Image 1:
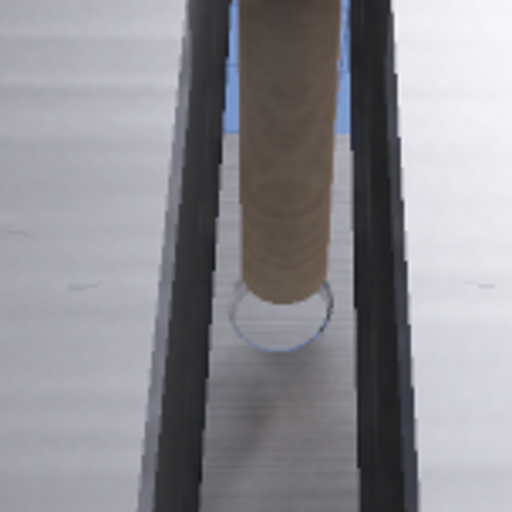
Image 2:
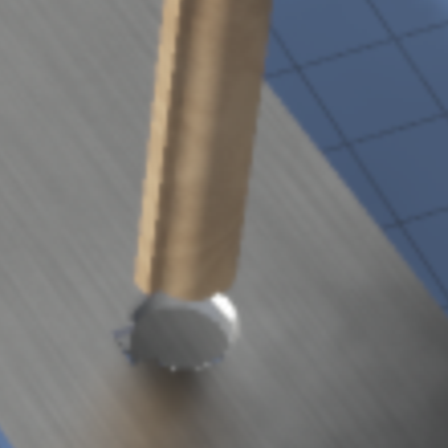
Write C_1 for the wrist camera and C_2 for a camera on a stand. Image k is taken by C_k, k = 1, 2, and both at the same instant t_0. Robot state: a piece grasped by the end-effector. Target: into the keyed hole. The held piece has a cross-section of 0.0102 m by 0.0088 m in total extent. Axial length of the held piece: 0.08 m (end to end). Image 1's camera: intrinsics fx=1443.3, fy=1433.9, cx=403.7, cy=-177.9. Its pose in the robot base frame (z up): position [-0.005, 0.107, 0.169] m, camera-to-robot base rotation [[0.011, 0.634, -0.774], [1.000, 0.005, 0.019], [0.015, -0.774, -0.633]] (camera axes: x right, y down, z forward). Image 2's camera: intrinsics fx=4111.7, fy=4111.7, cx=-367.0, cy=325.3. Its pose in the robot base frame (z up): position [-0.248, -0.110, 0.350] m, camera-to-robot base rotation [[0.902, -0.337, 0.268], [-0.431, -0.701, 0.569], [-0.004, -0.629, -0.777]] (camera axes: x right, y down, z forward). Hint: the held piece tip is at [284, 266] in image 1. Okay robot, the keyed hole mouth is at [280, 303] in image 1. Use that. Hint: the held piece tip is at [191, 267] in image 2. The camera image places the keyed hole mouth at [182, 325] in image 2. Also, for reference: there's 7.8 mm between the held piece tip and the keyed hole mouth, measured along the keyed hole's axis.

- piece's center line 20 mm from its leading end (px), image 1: [287, 143]
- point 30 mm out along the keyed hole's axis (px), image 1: [267, 121]
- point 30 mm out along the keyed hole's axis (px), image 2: [214, 122]
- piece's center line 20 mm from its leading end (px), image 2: [209, 123]
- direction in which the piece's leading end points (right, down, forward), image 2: [0.02, 0.66, 0.75]
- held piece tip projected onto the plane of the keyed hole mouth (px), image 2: [183, 317]
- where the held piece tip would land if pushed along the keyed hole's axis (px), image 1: [287, 308]
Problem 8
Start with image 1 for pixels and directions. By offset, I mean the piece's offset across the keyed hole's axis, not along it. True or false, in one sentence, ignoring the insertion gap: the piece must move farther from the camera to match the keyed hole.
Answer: True, it must move farther from the camera.
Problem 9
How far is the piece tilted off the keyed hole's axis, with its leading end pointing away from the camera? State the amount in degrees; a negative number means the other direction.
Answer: +1
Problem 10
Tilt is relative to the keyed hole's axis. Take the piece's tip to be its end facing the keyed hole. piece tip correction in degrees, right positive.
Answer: 3
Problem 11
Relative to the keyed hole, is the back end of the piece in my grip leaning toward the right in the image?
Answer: Yes
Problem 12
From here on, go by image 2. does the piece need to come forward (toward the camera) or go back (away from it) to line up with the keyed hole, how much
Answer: forward, 1.0 mm
